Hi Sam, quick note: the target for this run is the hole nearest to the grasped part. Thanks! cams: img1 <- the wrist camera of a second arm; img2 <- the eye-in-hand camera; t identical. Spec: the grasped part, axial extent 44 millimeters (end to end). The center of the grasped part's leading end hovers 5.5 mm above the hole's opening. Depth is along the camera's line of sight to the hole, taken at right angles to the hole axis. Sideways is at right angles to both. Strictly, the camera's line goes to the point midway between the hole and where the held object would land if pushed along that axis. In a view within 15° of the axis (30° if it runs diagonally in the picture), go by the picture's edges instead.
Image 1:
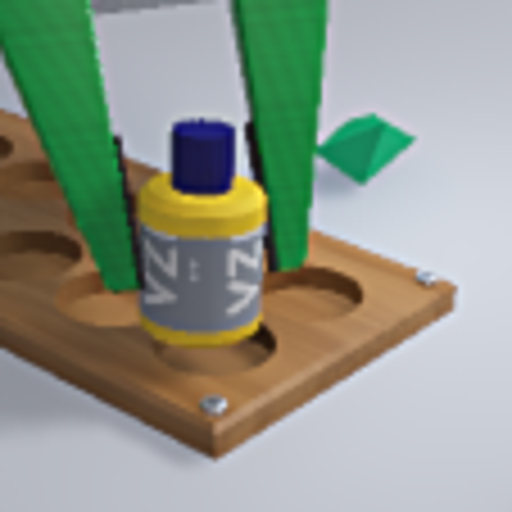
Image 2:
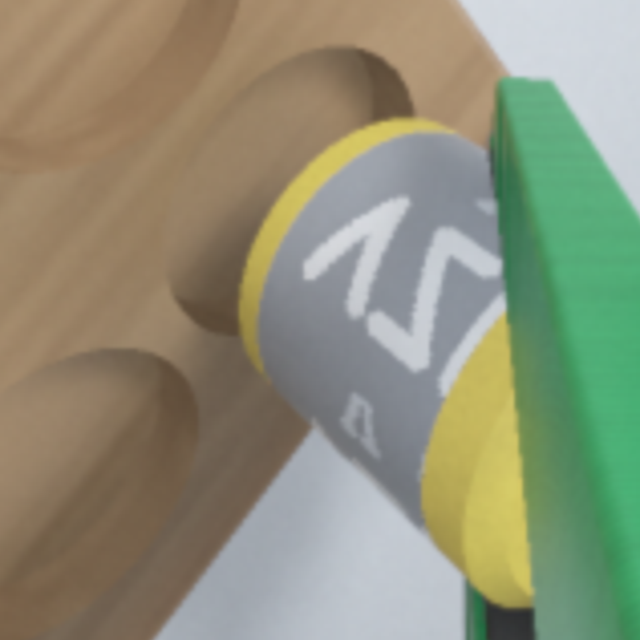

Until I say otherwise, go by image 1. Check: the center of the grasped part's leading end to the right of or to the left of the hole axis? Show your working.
Leading end at [199, 326], hole at [214, 342]
Gap along the axis ≈ 5.5 mm
Pushed straight in, it lands at [199, 348]
Its miss has a component of 14.8 px to the left
Scale that way ≈ 4.5 px/mm
Offset = 14.8 / 4.5 = 3.3 mm
=> Left
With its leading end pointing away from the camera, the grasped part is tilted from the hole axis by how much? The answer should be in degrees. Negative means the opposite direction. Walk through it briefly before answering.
Leading end at [199, 326]
30 mm back along its center line: [202, 194]
If it were straight, that would be at [196, 198]
The difference has a component of 5.1 px further from the camera
At about 2.04 px/mm, that's 5.1 / 2.04 = 2.5 mm
Its tail end leans asin(2.5 / 30) = 5° that way, so its leading end points nearer to the camera
=> -5
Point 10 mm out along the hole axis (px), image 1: [213, 303]
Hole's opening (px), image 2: [299, 193]
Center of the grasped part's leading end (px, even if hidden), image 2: [356, 248]
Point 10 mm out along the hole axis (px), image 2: [374, 247]
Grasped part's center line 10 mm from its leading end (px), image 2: [429, 305]
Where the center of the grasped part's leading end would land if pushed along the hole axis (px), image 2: [317, 219]
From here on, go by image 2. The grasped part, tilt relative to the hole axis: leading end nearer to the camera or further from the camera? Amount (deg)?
5° further
